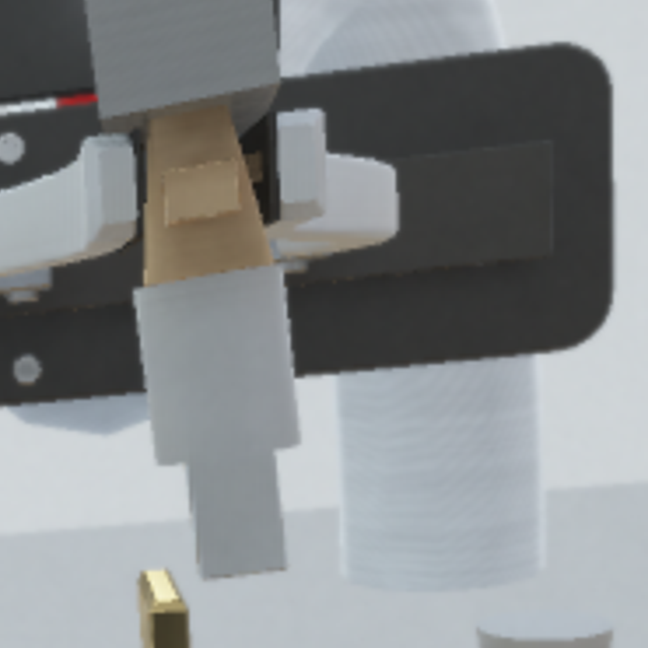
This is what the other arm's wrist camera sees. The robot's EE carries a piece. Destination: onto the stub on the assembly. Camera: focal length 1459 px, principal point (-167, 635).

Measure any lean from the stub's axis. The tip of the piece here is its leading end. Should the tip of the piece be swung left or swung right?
It should be swung left.

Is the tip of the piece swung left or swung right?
It's swung right.

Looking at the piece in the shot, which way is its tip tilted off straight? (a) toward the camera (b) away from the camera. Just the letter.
a

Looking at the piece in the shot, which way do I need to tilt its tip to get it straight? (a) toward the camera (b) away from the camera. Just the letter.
b

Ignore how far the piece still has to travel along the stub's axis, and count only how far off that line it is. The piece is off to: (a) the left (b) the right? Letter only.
b
